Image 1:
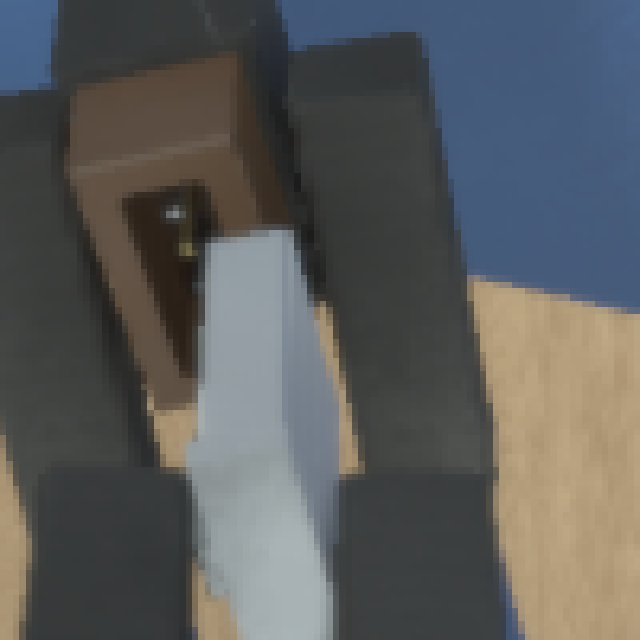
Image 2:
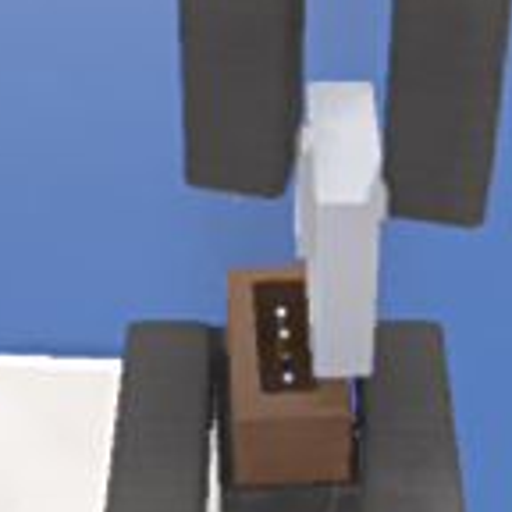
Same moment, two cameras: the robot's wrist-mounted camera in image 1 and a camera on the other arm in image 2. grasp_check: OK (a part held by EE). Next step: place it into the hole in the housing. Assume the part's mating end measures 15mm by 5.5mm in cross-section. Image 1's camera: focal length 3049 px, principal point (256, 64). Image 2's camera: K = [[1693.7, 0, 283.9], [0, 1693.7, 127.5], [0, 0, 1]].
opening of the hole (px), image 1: (193, 281)
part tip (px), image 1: (274, 325)
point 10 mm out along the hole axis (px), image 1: (188, 375)
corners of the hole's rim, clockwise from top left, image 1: (116, 197), (204, 178), (267, 362), (182, 380)
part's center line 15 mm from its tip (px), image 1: (271, 473)
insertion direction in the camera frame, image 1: [0.01, -0.53, 0.85]
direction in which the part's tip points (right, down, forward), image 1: [0.02, -0.53, 0.85]
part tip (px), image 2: (337, 320)
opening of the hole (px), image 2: (285, 334)
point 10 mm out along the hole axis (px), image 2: (286, 263)
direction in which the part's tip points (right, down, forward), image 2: [-0.01, 0.77, 0.64]
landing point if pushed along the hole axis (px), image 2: (336, 347)
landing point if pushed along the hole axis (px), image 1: (274, 290)

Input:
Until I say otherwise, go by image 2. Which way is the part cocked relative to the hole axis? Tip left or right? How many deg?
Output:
0 deg

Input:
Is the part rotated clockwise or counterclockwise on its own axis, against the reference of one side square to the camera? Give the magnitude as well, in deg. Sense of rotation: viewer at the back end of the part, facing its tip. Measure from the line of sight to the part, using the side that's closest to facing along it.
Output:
5 deg counterclockwise

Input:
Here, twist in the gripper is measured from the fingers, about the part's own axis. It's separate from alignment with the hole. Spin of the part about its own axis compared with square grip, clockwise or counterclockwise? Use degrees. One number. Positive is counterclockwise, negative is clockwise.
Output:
14

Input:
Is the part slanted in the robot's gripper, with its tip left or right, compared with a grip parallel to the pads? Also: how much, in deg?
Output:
0 deg

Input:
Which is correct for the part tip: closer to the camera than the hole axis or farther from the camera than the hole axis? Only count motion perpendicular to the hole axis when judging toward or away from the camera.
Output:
closer

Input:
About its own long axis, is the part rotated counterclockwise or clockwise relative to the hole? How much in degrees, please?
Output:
2 deg clockwise
